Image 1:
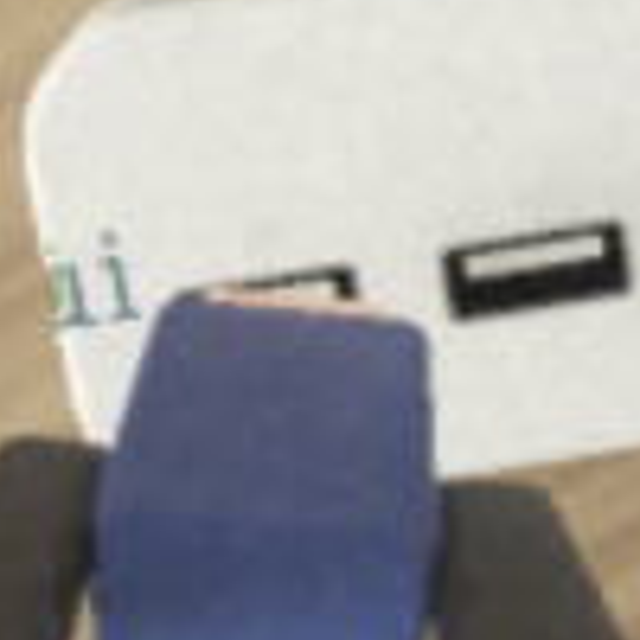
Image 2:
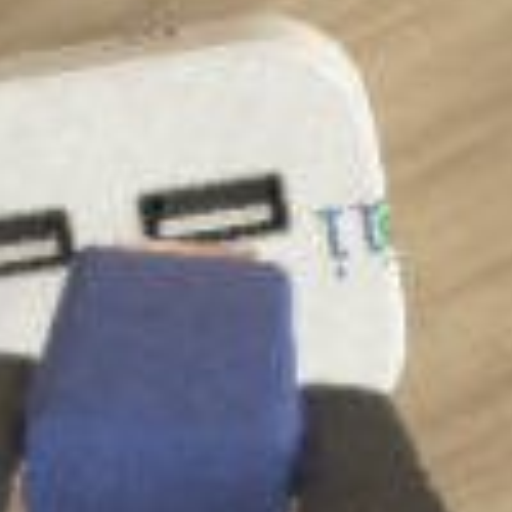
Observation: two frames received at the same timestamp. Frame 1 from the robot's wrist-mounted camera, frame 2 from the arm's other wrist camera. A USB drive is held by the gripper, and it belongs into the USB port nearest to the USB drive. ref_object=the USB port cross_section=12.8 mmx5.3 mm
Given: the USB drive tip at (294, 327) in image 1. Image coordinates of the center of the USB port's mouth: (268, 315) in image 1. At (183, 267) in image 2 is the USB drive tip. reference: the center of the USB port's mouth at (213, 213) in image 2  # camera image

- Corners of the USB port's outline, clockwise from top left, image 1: (172, 294), (351, 265), (364, 336), (186, 364)
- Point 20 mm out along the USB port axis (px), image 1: (253, 404)
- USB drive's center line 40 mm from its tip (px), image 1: (265, 547)
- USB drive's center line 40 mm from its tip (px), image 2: (160, 445)
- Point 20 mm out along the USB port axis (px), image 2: (207, 280)
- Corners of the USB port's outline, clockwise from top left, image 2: (136, 196), (280, 172), (290, 230), (147, 253)
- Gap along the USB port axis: 10 mm
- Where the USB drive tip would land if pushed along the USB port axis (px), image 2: (188, 235)
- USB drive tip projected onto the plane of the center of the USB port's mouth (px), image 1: (300, 287)

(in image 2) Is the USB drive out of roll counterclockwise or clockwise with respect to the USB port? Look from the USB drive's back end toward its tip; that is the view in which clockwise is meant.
Clockwise

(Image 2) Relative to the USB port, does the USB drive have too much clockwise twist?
Yes.

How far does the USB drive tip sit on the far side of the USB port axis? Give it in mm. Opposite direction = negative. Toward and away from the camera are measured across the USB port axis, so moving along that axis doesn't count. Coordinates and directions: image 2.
2

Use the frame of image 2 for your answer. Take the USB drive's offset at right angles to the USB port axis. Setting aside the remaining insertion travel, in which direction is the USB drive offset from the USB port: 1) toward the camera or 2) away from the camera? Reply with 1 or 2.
2

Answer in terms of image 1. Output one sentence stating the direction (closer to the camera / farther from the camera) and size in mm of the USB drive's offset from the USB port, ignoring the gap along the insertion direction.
The USB drive is 2 mm closer to the camera.

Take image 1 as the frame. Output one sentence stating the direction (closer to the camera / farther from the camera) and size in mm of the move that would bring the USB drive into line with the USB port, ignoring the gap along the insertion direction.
Move it 2 mm farther from the camera.
